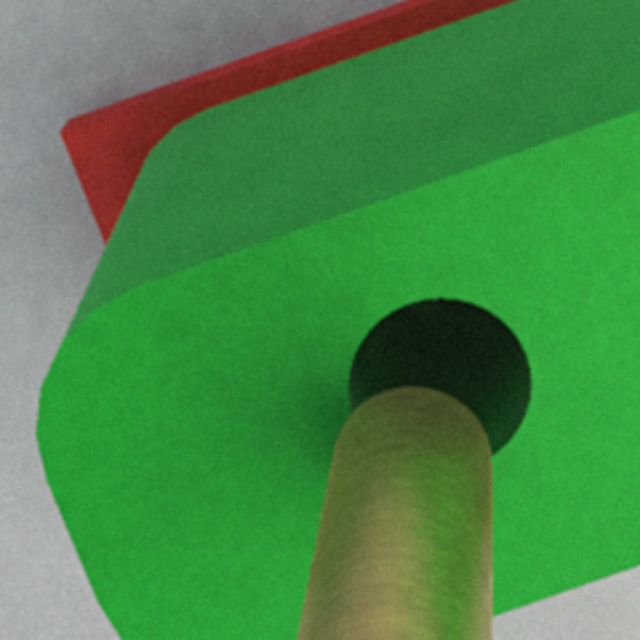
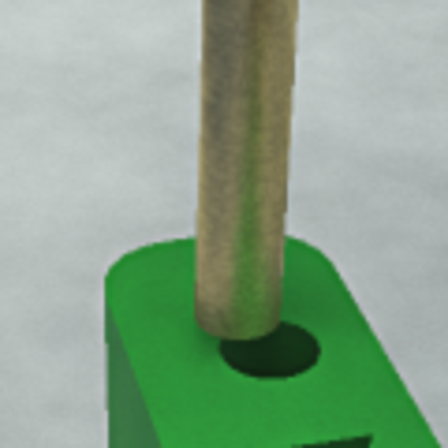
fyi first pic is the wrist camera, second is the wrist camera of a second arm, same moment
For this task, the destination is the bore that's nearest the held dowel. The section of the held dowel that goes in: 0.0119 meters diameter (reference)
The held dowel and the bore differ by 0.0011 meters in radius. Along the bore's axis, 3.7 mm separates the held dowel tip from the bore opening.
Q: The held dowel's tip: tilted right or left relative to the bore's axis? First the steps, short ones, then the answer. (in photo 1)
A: Tip at (412, 462)
20 mm back along its center line: (402, 570)
If it were straight, that would be at (416, 573)
The difference has a component of 14.1 px left
At about 15.19 px/mm, that's 14.1 / 15.19 = 0.9 mm
Its rear end leans asin(0.9 / 20) = 3° that way, so its tip points right
Answer: right
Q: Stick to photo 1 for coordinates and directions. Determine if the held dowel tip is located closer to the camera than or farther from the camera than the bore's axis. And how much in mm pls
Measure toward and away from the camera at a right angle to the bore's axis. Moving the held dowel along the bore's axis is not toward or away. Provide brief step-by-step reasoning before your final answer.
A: Photo 1: tip at (412, 462), bore at (440, 385)
Photo 2: tip at (237, 316), bore at (269, 349)
Let g be the gap along the axis, d the offset away from photo 1's camera, and s the offset to the right in photo 1
s ≈ -2.4 mm
In photo 1 it looks 5.5 mm out along the axis: 0.33 g + 0.94 d + 0.02 s = 5.5
In photo 2 it looks 4.3 mm out along the axis: 0.81 g - 0.01 d - 0.58 s = 4.3
Solving: g = 3.6 mm, d = 4.6 mm
Answer: 4.6 mm farther
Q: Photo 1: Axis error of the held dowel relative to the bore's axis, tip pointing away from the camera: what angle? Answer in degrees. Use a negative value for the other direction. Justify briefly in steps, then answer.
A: If it were straight, the held dowel would be seen about 21° from end-on
It's seen about 21° from end-on
Its rear end leans 21 - 21 = 0°
Answer: 0
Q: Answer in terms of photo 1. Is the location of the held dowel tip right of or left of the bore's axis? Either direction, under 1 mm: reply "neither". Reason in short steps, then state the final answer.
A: Tip at (412, 462), bore at (440, 385)
Gap along the axis ≈ 3.7 mm
Pushed straight in, it lands at (412, 445)
Its miss has a component of 31.3 px left
Scale that way ≈ 13.12 px/mm
Offset = 31.3 / 13.12 = 2.4 mm
Answer: left
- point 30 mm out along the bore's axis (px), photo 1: (451, 544)
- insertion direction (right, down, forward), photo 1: [-0.06, -0.20, 0.98]
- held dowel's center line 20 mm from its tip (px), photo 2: (242, 186)
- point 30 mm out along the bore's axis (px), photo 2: (277, 157)
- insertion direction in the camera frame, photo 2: [0.01, 0.82, 0.58]
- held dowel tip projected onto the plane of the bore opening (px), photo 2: (236, 337)
